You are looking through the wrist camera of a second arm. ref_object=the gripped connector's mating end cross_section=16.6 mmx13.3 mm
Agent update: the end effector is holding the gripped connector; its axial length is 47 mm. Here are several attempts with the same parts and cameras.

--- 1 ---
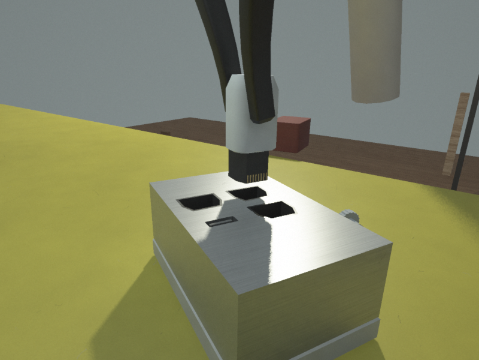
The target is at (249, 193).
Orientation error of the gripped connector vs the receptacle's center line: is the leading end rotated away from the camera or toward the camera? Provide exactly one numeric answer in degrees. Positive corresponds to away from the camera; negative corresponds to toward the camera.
0
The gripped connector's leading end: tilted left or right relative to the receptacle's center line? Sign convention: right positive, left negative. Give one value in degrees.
0
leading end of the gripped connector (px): (249, 178)

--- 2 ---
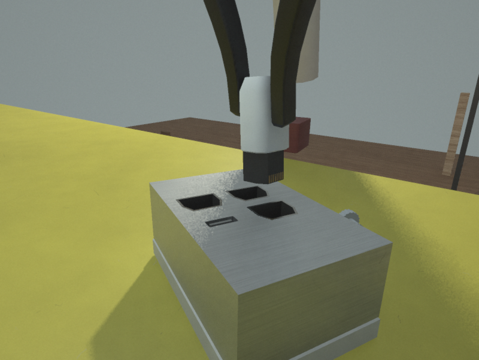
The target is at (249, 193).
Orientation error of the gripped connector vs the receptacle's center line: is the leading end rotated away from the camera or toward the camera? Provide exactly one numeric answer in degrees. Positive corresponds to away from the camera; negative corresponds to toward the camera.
-5
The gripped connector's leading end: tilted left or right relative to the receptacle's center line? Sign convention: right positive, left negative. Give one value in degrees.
3
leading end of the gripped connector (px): (265, 179)

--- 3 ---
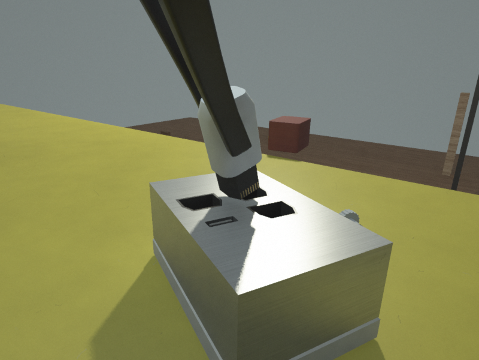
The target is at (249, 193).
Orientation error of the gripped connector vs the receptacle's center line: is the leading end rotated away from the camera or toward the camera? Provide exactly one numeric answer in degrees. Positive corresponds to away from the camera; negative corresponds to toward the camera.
19
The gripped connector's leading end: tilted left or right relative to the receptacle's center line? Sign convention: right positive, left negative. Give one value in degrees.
9
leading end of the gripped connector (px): (241, 187)

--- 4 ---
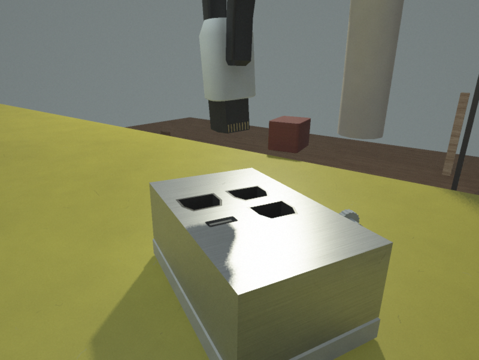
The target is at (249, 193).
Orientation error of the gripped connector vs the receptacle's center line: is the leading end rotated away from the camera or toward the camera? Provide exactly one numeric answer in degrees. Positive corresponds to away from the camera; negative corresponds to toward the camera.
3
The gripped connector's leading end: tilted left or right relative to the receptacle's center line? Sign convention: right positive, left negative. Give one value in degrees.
4
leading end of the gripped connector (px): (232, 129)

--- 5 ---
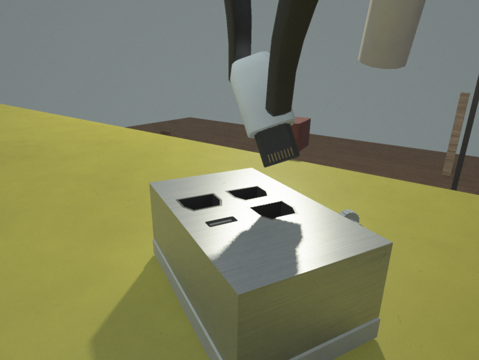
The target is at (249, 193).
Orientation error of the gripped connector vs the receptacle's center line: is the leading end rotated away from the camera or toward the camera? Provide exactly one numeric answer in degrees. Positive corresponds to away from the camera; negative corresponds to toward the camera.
-21
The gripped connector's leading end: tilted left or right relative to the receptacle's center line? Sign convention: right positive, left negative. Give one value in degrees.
20
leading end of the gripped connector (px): (281, 161)

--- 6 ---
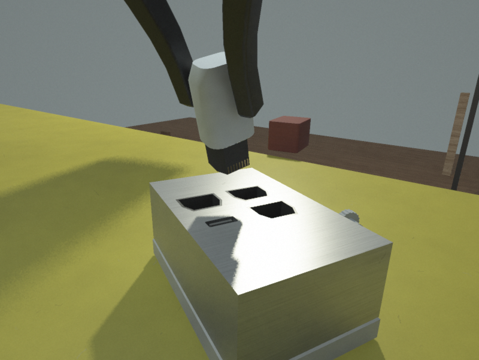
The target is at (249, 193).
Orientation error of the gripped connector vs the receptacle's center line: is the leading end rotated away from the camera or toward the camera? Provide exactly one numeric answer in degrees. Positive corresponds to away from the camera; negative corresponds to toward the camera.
20
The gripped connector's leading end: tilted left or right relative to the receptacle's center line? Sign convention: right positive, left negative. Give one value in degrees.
6
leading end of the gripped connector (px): (231, 163)
